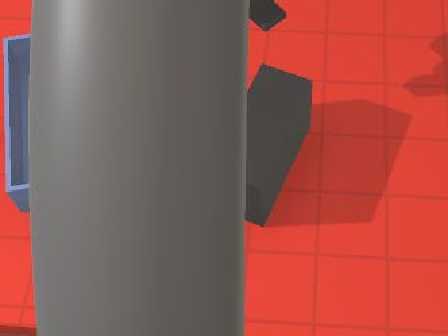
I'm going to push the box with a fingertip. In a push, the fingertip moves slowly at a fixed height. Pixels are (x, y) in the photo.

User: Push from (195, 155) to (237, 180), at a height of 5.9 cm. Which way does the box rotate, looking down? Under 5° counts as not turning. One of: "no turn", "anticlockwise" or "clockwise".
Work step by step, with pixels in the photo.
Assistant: In the photo, it goes mostly right.
The center of mass is at (262, 145). Projected to the push's height, it's at (261, 131).
The push's line passes below the center of mass.
Pushing right, below the center of mass, turns it counterclockwise.
Answer: anticlockwise
